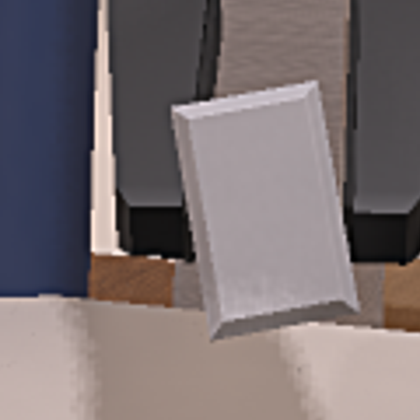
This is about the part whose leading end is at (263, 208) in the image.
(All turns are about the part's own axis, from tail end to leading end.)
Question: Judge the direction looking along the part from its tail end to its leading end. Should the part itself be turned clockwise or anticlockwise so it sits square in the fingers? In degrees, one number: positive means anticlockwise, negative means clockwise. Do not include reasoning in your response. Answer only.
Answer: 12

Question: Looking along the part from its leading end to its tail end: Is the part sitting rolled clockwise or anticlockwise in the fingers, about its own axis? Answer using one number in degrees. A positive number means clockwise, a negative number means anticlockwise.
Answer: -12

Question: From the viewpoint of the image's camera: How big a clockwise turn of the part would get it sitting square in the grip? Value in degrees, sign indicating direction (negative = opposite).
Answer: 12

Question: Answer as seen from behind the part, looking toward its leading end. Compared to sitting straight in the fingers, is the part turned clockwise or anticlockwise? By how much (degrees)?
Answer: clockwise, 12°
